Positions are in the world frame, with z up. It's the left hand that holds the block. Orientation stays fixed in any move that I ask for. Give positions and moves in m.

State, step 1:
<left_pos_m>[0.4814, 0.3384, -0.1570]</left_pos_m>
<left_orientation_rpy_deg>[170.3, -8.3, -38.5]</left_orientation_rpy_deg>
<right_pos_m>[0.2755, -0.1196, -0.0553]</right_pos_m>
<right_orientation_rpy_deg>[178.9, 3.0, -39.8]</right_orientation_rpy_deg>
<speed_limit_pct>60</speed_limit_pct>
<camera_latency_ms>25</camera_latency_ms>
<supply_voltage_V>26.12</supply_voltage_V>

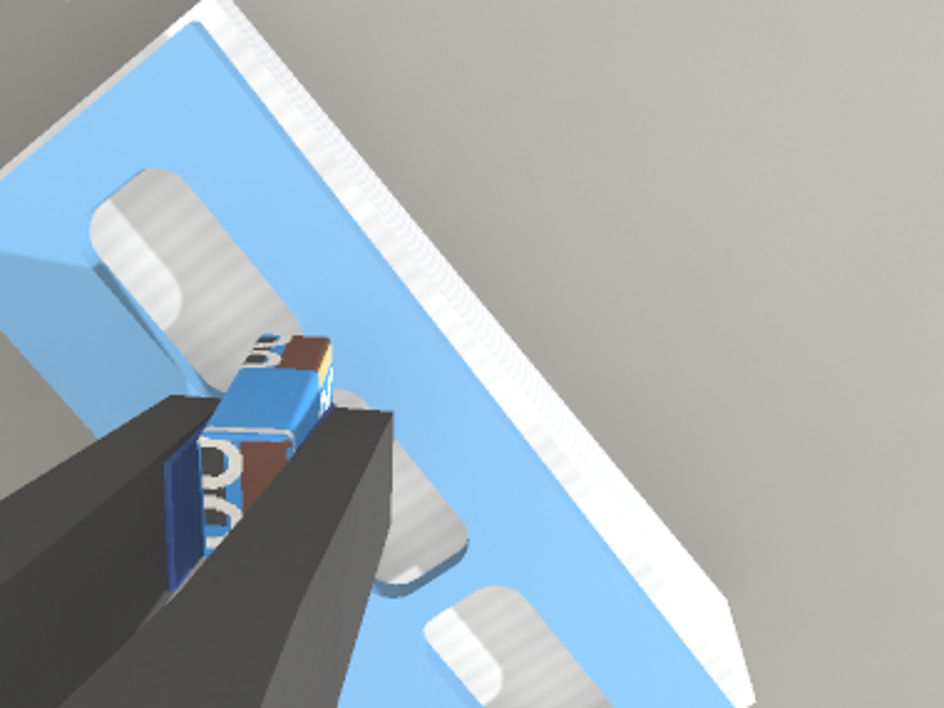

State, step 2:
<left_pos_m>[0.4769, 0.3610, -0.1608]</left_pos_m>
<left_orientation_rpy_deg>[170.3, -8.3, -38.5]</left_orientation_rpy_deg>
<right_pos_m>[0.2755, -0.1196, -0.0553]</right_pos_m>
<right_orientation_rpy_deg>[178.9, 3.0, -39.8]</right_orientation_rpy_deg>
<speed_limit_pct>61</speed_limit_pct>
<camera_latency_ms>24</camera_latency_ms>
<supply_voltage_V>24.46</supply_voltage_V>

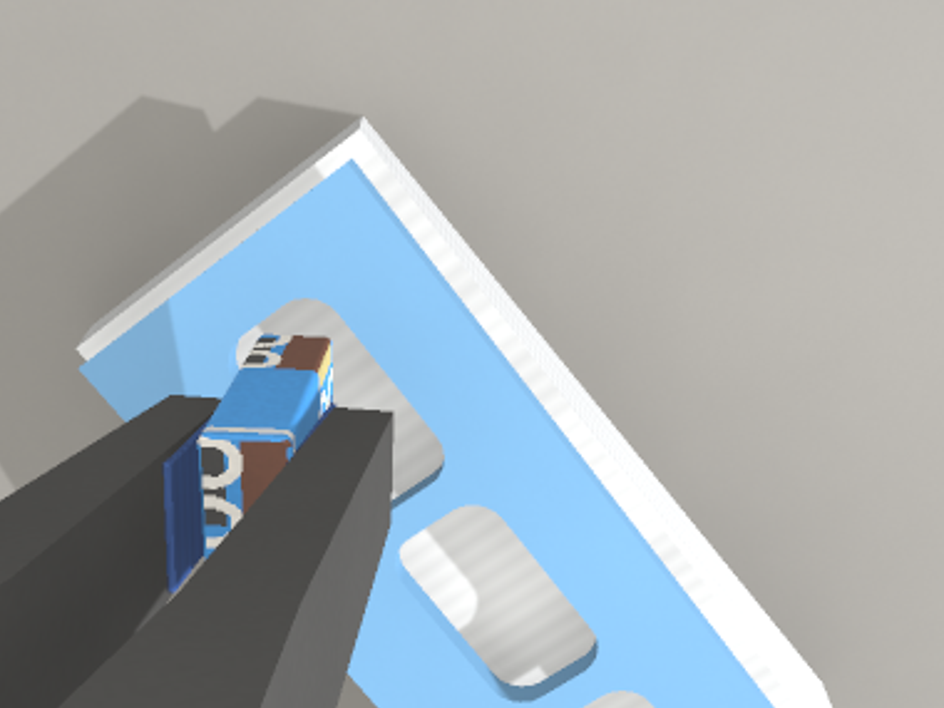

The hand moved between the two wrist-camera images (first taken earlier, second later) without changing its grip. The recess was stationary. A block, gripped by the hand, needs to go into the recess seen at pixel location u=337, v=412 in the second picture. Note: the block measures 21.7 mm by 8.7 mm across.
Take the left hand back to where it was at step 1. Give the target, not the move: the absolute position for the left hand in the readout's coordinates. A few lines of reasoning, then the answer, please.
Now at [0.4769, 0.3610, -0.1608]
Move by [0.0045, -0.0226, 0.0038]
x: 0.4769 + 0.0045 = 0.4814
y: 0.3610 - 0.0226 = 0.3384
z: -0.1608 + 0.0038 = -0.1570
Answer: [0.4814, 0.3384, -0.1570]

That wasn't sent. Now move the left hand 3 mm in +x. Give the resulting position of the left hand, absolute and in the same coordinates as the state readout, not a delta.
[0.4799, 0.3610, -0.1608]
